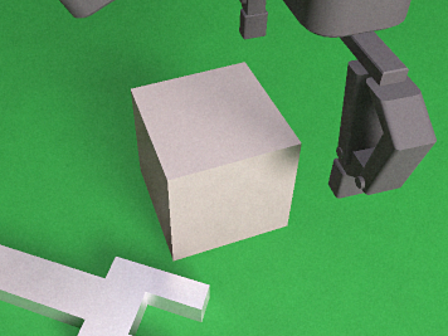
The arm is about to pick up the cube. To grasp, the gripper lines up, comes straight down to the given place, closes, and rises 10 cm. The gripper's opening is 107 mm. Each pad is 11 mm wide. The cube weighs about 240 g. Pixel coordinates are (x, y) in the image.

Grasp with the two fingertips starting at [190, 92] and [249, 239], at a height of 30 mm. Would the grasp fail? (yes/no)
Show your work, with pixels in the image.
Way in: clear.
The fingers overlap it by 34 mm from their tips.
Width at the pads: 65 mm
Once gripped, the pads press on it about 5° from head-on.
Weight: about 240 g
Center of mass: [210, 158], 4 mm horizontally from the middle of where it's gripped
The pads can hold that.
Answer: no
